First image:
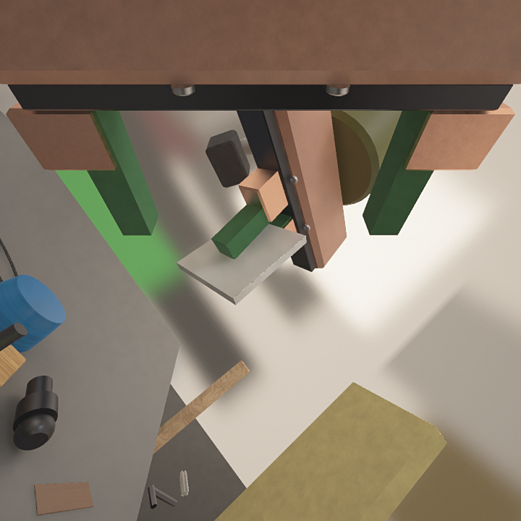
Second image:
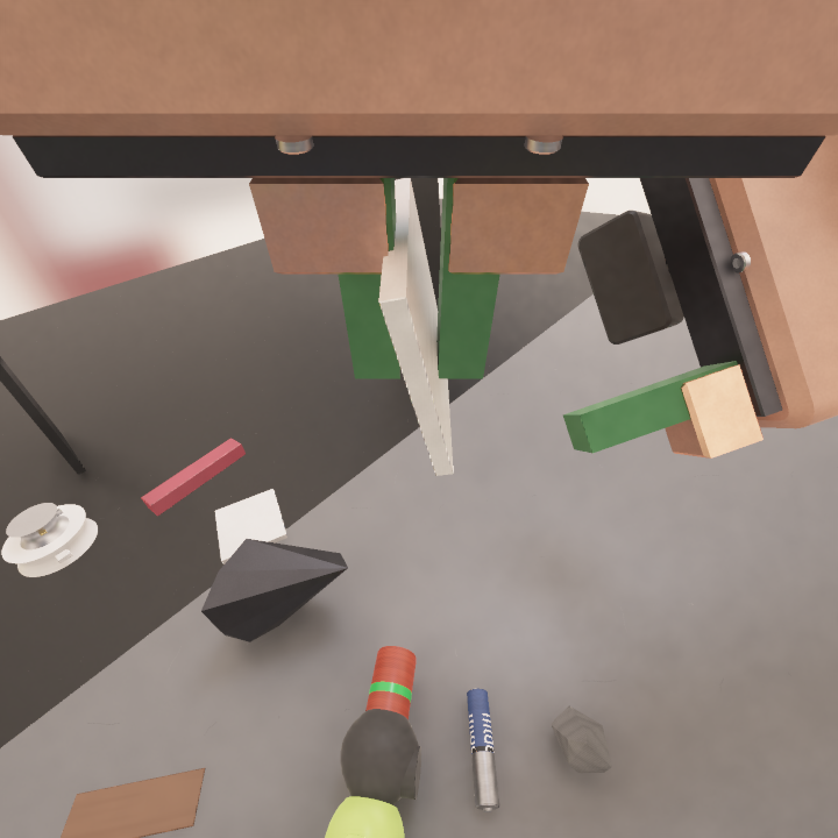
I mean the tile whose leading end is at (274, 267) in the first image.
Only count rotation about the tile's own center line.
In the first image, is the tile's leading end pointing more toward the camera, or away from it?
Toward

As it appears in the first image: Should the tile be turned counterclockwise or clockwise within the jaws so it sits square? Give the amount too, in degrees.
Counterclockwise, 12°

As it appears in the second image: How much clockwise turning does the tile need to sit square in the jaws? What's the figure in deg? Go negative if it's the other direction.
12
